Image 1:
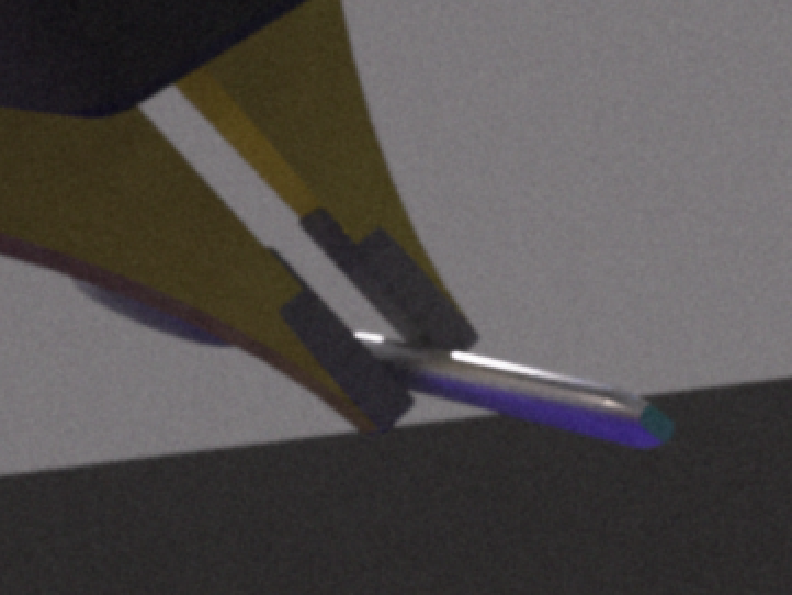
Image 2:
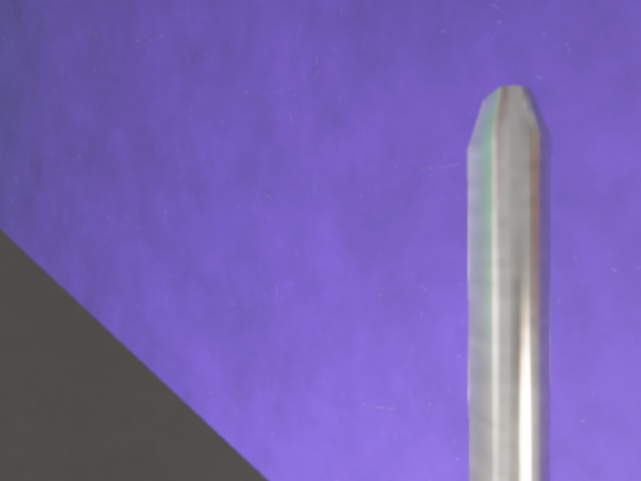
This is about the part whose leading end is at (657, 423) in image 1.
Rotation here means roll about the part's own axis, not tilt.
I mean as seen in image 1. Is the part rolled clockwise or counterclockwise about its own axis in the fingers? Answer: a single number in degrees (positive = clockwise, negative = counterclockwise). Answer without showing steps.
-22
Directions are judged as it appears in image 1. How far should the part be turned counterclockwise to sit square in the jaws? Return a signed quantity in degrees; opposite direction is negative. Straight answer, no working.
-22
